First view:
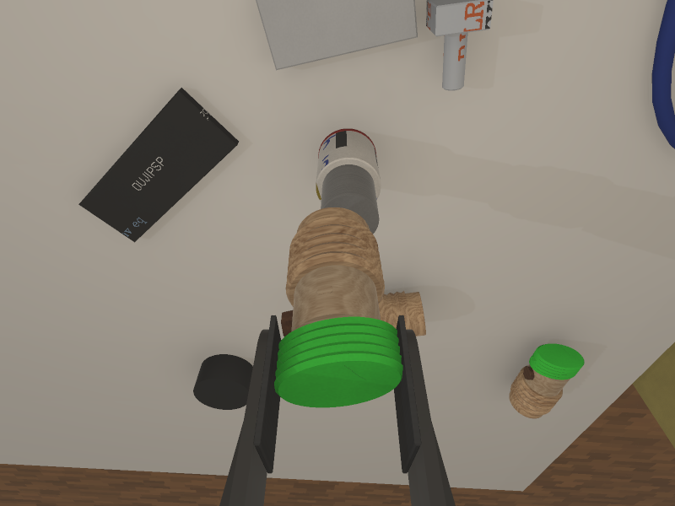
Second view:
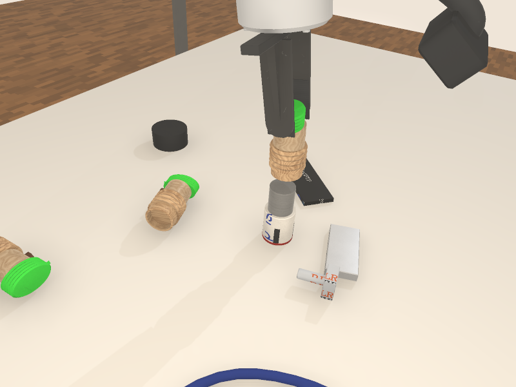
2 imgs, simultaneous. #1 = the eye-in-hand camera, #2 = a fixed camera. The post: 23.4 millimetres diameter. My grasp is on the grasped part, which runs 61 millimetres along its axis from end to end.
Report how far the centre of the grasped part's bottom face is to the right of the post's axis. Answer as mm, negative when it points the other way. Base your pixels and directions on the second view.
1.8
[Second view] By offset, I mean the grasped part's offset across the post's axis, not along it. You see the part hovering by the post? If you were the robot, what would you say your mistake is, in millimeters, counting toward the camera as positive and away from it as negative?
-5.9 mm
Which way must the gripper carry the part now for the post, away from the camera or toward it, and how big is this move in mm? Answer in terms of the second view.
Toward the camera, 5.9 mm.
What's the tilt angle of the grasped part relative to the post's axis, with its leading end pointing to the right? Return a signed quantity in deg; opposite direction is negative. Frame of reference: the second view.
1.9
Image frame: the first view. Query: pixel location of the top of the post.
[349, 220]
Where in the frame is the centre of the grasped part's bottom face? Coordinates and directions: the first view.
[333, 237]
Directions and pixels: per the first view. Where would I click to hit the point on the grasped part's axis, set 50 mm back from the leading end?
[337, 348]
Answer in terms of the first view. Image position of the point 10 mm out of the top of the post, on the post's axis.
[350, 235]
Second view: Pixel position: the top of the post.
[282, 186]
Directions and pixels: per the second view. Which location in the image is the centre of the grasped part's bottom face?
[286, 172]
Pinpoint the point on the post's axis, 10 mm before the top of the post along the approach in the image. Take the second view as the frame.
[283, 176]
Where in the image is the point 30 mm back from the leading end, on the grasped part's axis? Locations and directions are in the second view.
[288, 142]
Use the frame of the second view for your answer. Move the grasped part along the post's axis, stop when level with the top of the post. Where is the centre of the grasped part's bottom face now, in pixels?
[285, 182]
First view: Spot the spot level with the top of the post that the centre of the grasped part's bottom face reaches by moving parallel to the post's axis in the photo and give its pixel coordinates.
[333, 221]
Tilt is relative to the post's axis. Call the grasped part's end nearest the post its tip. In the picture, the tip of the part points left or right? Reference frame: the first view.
left
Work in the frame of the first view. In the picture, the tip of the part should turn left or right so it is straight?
right
